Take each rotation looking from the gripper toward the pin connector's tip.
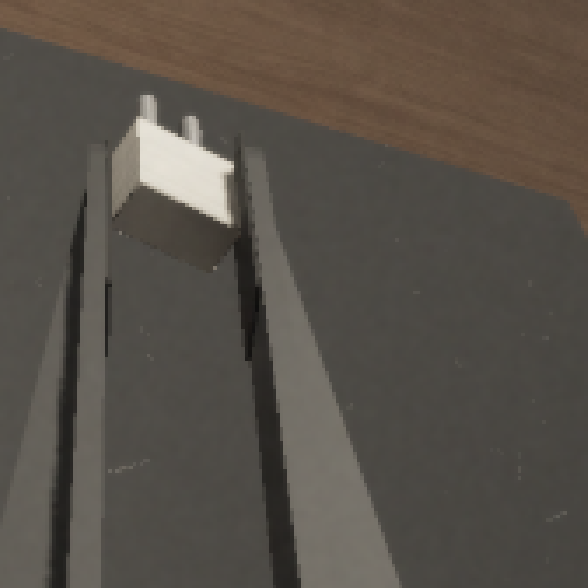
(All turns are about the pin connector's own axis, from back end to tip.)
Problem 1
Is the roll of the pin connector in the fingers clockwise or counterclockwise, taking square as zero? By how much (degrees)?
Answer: clockwise, 28 degrees
